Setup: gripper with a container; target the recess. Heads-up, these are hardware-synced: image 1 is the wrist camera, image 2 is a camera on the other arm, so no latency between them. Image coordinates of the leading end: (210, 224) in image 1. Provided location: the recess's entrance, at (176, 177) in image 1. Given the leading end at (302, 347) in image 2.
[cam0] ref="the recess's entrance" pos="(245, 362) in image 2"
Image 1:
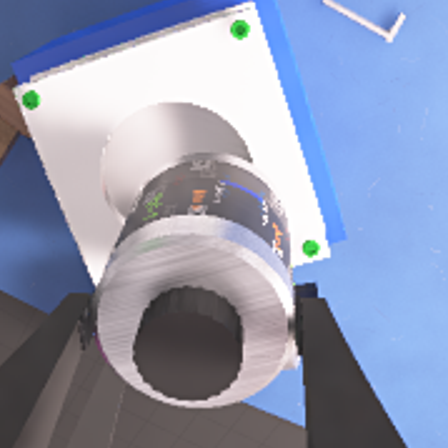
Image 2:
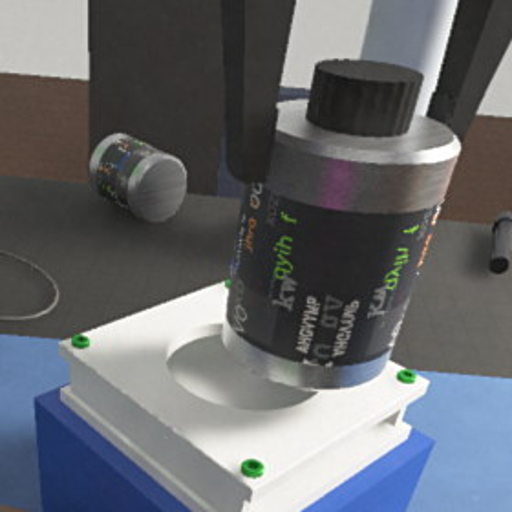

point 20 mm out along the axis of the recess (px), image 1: (169, 198)
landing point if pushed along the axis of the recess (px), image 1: (212, 212)

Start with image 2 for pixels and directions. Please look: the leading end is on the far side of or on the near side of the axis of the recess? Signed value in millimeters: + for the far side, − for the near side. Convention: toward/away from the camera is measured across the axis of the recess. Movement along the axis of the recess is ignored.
-2.9
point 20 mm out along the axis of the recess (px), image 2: (254, 309)
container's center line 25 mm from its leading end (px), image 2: (320, 274)
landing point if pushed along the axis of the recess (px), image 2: (296, 375)
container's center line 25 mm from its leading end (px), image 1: (204, 257)
